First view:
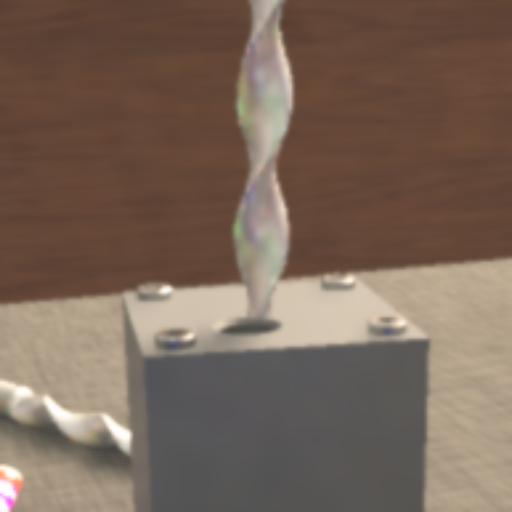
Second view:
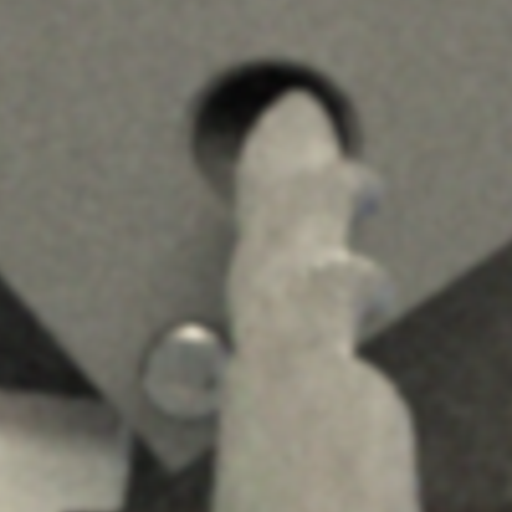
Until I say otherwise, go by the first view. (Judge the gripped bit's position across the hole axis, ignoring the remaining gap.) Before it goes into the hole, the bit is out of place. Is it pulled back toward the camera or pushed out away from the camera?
Pulled back
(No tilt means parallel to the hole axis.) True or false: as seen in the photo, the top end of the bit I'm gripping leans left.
False
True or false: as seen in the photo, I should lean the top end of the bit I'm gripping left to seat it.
True
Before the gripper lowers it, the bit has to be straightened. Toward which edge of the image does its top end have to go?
Left
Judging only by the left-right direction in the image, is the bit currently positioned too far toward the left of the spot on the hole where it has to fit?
No
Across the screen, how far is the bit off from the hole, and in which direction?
2.0 mm to the right
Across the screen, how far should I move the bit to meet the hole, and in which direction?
2.0 mm to the left
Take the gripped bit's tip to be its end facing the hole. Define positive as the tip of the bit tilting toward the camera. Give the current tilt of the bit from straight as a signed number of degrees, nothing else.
7.2
